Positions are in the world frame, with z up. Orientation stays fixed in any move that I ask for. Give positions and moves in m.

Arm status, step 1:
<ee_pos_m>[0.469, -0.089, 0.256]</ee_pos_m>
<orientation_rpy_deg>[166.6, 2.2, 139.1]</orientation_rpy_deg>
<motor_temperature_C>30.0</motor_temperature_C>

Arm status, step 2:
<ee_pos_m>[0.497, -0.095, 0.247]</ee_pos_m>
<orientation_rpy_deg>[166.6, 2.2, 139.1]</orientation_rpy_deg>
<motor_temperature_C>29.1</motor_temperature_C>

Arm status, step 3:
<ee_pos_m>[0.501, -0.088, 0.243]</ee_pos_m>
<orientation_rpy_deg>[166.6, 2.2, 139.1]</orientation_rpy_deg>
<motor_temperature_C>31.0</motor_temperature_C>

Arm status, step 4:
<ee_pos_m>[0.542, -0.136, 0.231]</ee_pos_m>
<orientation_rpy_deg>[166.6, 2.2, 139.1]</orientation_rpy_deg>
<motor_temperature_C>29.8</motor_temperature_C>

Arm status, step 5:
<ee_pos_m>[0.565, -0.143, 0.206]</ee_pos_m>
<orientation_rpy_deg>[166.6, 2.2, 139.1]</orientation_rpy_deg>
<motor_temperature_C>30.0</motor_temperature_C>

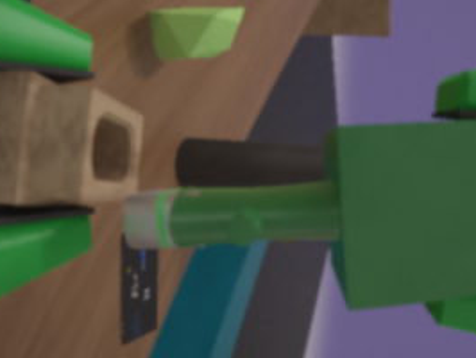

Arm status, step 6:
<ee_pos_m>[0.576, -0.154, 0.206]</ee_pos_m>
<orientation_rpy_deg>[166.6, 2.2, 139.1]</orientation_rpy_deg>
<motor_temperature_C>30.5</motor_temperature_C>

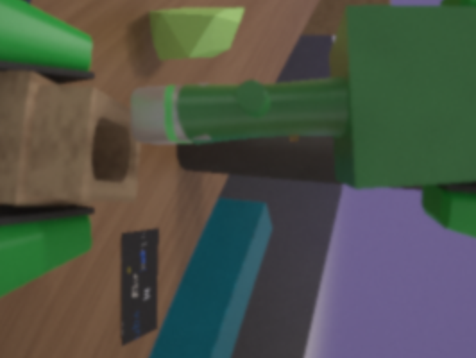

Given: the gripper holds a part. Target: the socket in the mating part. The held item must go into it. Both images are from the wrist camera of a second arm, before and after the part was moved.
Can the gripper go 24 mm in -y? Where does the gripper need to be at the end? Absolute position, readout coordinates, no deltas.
[0.576, -0.178, 0.206]
